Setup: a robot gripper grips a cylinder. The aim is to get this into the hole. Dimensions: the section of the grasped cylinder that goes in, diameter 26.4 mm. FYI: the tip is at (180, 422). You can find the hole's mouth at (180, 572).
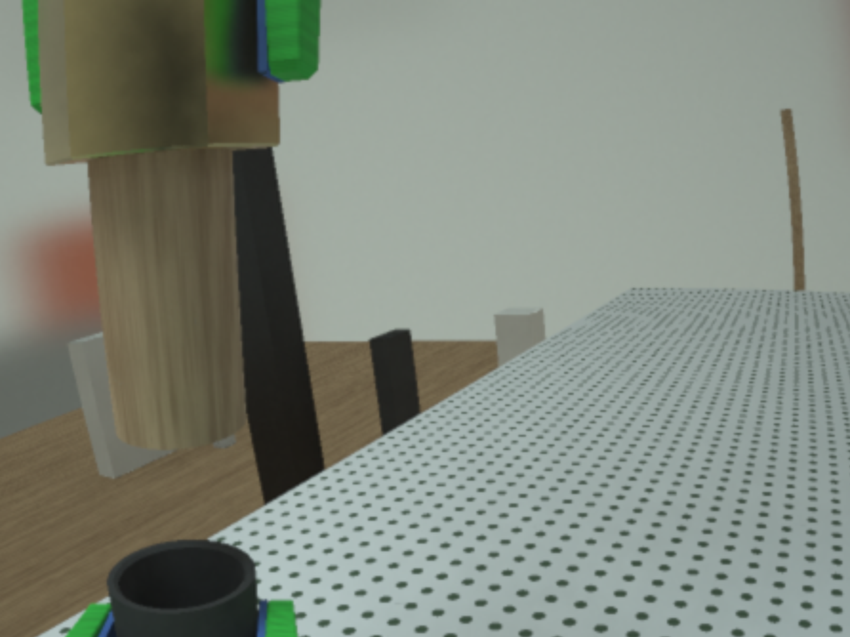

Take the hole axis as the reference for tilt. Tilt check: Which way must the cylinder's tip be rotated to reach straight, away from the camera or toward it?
The tip must be rotated 5° toward the camera.

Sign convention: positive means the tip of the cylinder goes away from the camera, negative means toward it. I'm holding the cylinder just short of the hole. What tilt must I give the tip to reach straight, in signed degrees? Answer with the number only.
-5

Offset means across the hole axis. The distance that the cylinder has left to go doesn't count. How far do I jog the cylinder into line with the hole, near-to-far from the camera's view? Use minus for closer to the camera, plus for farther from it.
-5 mm

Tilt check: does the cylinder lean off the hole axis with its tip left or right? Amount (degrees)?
1 degree right

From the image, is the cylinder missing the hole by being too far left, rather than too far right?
No

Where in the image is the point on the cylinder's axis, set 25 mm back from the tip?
(169, 299)

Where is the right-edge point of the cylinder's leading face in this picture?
(245, 415)

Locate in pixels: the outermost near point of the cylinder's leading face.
(184, 448)

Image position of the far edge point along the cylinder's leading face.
(178, 401)

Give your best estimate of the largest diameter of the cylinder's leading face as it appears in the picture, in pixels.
131

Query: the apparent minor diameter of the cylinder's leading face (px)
48

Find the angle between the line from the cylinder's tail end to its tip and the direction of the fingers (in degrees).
5

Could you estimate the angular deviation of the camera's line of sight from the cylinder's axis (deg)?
69

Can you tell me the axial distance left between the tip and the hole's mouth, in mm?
31

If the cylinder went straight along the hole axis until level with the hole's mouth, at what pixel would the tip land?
(194, 559)
